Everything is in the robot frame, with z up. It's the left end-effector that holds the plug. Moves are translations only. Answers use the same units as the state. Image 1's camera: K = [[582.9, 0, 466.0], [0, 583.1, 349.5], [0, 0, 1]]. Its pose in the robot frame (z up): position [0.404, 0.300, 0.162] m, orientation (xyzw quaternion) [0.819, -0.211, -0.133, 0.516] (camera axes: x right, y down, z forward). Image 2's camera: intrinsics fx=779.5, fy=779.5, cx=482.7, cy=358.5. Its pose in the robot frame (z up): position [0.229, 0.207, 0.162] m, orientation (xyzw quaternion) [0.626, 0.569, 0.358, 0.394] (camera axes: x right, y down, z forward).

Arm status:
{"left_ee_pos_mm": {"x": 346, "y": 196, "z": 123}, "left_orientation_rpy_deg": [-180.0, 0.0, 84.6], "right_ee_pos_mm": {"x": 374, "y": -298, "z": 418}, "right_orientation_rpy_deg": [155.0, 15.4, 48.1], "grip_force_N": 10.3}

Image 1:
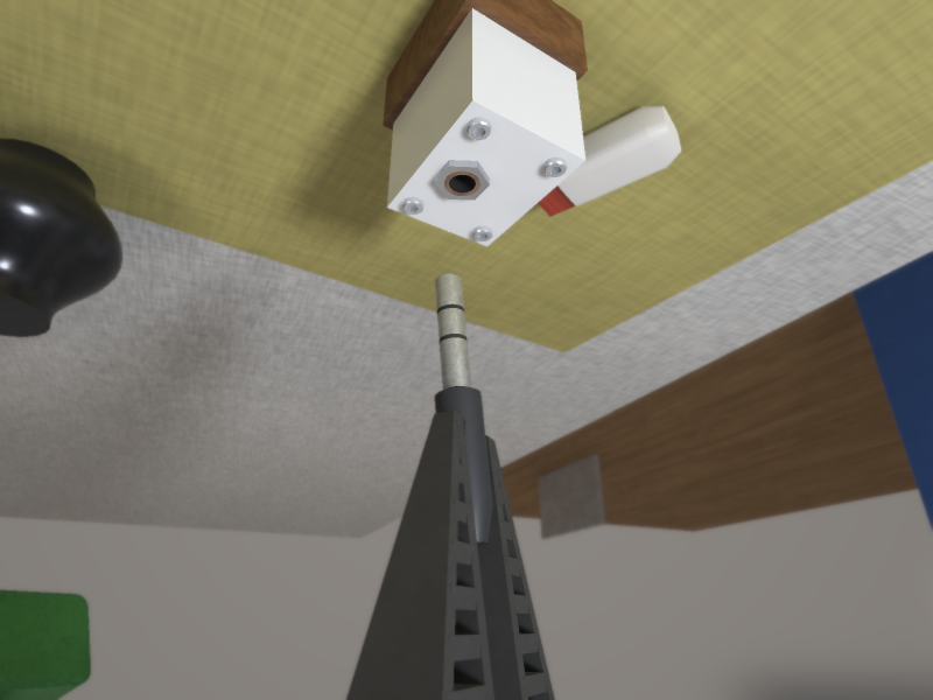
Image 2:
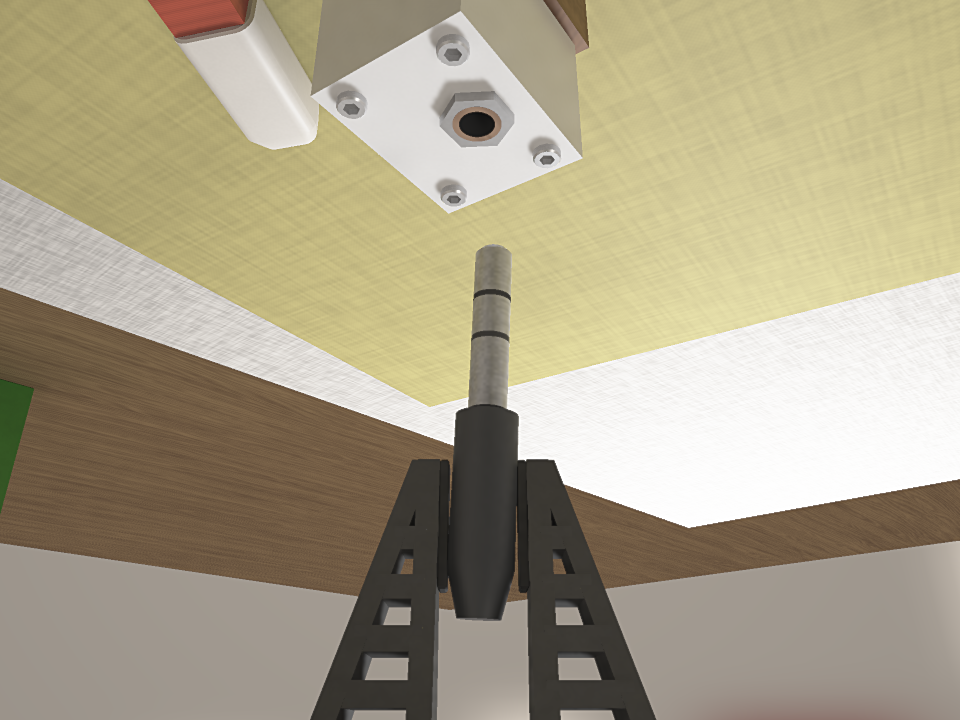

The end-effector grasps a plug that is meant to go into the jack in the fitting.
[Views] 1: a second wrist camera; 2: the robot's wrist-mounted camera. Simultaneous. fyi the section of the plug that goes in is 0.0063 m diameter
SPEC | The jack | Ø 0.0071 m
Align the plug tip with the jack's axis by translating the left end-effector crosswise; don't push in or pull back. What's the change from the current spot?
{"x": 2, "y": -3, "z": 0}

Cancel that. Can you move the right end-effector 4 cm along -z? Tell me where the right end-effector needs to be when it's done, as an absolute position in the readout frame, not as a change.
{"x": 374, "y": -298, "z": 378}
